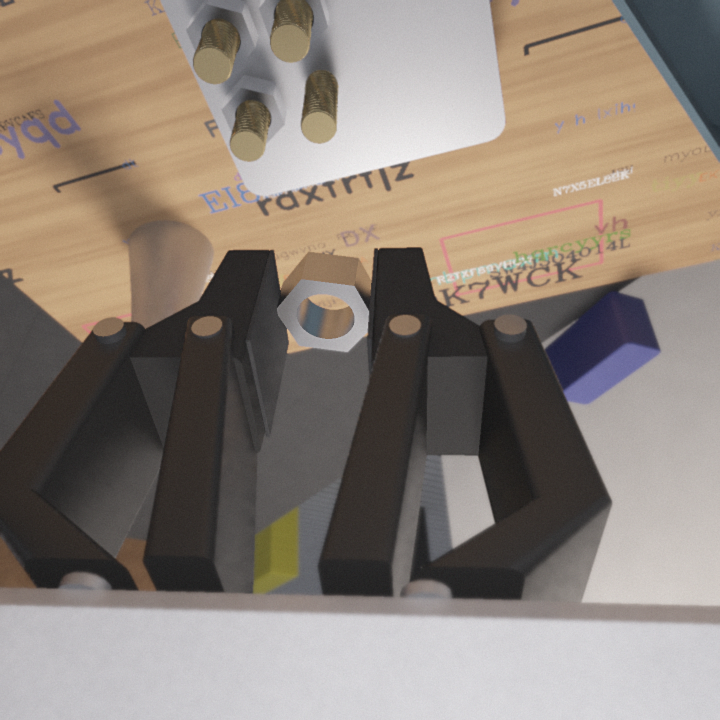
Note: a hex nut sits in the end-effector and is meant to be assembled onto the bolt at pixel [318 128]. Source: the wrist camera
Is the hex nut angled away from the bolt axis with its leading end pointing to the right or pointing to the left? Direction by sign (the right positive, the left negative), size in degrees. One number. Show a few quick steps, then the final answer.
Leading end at (331, 288)
10 mm back along its center line: (324, 322)
If it were straight, that would be at (329, 324)
The difference has a component of 5.4 px to the left
At about 5.57 px/mm, that's 5.4 / 5.57 = 1.0 mm
Its tail end leans asin(1.0 / 10) = 6° that way, so its leading end points to the right
So: 6
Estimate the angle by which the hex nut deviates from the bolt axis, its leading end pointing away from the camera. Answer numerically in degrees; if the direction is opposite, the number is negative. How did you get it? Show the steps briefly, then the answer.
If it were straight, the hex nut would be seen about 41° from end-on
It's seen about 39° from end-on
Its tail end leans 41 - 39 = 2° nearer to the camera, so its leading end points further from the camera
So: 2
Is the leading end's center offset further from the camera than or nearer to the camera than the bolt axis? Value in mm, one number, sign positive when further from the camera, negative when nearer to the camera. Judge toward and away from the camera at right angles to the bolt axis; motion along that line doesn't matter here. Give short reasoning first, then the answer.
Leading end at (331, 288), bolt at (318, 128)
Gap along the axis ≈ 73.2 mm
Pushed straight on, it lands at (338, 104)
Its miss has a component of 25.0 px nearer to the camera
Scale that way ≈ 3.54 px/mm
Offset = 25.0 / 3.54 = 7.1 mm
So: -7.1
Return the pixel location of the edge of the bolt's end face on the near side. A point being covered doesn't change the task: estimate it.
(319, 111)
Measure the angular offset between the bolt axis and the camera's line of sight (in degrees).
28°
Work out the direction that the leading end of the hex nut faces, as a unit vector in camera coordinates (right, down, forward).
[0.09, -0.70, 0.71]
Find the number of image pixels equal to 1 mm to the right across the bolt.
3.7
